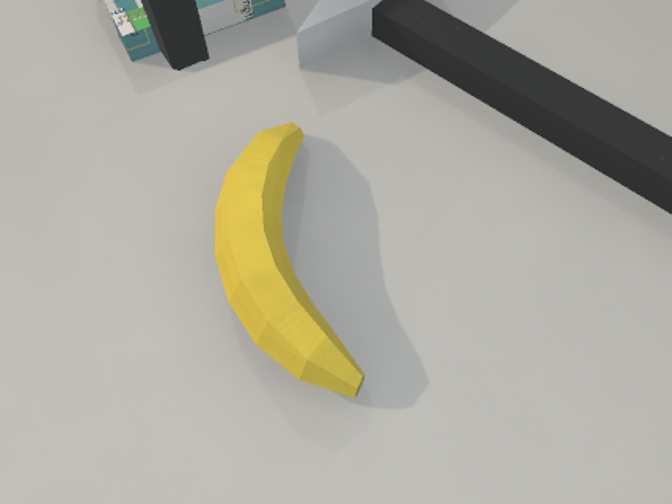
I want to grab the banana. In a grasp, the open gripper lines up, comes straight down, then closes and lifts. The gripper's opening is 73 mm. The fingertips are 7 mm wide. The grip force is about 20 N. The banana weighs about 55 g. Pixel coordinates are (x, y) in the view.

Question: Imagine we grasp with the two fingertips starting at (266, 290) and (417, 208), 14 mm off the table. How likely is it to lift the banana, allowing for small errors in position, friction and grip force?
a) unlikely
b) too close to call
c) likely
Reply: a
